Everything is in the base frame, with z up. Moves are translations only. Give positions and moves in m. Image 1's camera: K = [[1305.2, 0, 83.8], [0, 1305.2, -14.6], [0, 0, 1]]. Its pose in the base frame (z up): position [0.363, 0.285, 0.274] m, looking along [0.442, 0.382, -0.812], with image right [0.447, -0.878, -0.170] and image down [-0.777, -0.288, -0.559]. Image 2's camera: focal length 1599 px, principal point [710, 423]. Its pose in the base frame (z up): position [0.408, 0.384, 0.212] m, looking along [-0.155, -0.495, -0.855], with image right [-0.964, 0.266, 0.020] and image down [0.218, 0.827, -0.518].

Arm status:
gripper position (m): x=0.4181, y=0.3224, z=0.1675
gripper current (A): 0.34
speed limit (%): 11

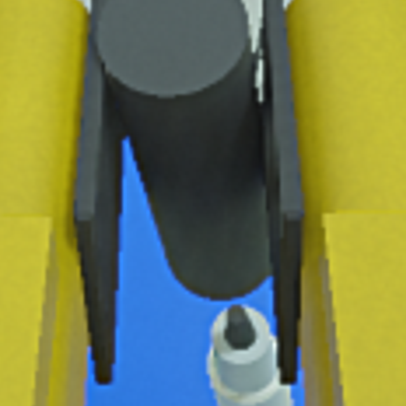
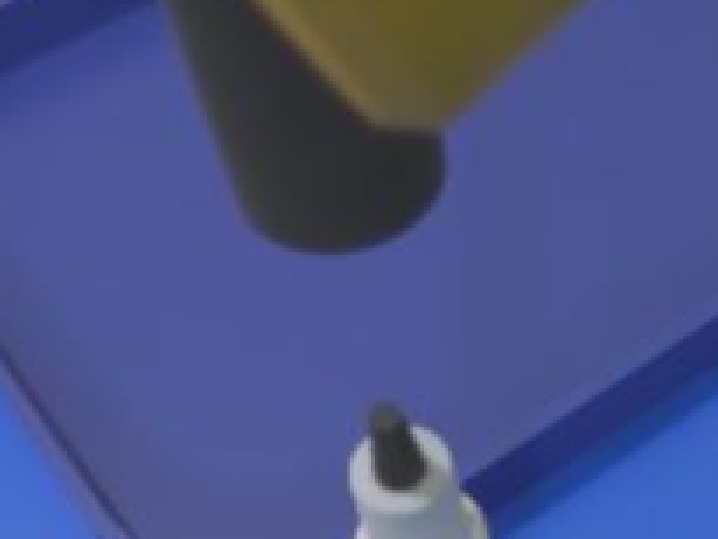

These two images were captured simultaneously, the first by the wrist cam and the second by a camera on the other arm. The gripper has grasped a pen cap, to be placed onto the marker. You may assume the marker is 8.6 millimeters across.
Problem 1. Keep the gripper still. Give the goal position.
x=0.4181, y=0.3224, z=0.1675

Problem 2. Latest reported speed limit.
11%
